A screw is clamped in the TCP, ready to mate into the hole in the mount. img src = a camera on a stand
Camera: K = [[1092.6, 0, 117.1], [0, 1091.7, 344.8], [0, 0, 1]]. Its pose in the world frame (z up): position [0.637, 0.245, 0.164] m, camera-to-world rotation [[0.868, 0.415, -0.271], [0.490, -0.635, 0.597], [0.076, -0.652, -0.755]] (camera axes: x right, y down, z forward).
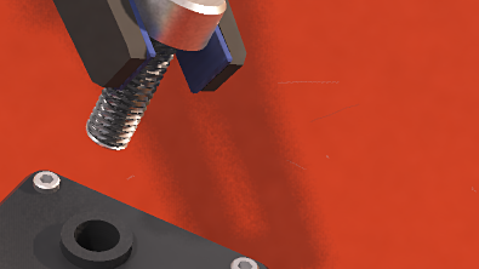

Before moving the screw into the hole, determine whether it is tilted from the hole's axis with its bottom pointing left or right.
left
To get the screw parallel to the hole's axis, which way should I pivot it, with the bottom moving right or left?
right
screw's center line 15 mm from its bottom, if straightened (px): (111, 61)
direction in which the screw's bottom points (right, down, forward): [-0.41, 0.68, 0.61]
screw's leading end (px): (105, 136)
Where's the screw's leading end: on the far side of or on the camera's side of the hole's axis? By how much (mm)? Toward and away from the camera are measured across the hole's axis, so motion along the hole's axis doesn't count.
0.1 mm to the far side
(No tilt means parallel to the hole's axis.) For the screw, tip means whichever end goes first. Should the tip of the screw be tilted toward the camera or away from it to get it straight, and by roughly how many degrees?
Away from the camera, 8°
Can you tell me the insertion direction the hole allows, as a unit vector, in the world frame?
[0.00, 0.00, -1.00]
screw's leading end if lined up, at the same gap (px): (105, 137)
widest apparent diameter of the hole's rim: 46 px
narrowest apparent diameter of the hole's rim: 32 px
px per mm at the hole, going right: 5.4
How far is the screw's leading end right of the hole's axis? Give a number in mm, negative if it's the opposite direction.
0.1
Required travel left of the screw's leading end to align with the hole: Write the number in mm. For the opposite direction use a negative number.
0.1
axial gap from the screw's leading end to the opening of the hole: 22.9 mm
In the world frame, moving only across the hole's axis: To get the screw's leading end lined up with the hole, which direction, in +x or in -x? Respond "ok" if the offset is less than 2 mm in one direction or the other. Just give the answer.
ok
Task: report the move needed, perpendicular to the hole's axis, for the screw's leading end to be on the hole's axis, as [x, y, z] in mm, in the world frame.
[0.0, -0.1, 0.0]
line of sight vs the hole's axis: 47°
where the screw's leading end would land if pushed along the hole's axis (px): (97, 235)
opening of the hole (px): (96, 235)
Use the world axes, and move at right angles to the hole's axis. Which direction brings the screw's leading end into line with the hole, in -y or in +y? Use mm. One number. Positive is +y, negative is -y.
-0.1
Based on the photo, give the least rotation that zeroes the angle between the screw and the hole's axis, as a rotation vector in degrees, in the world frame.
[15, -14, 0]
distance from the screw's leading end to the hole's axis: 0.1 mm
